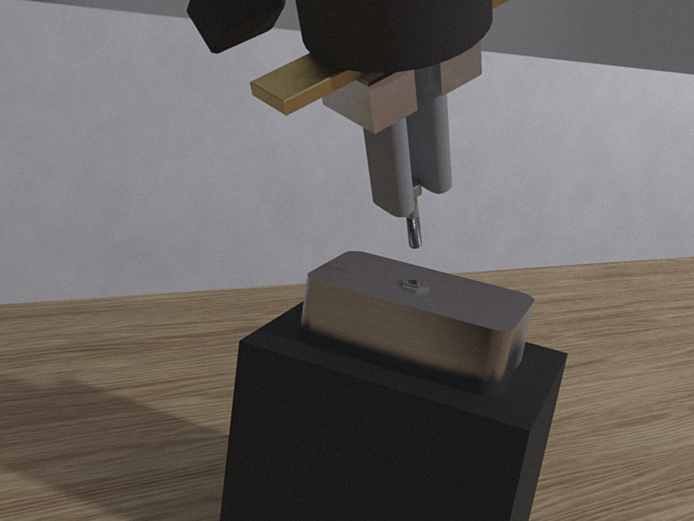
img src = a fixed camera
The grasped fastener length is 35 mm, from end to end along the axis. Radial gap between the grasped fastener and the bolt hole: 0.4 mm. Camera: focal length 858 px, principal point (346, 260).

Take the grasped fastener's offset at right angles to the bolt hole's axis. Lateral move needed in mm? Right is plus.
2.5 mm

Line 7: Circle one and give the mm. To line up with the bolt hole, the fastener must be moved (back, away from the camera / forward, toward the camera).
Back, away from the camera, 3.5 mm

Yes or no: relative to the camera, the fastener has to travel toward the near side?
No

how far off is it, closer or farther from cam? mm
closer, 3.5 mm

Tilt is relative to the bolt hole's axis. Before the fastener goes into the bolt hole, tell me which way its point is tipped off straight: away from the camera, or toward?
Away

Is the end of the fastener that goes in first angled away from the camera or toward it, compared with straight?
away

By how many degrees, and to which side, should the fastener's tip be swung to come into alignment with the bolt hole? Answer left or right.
11 degrees, left
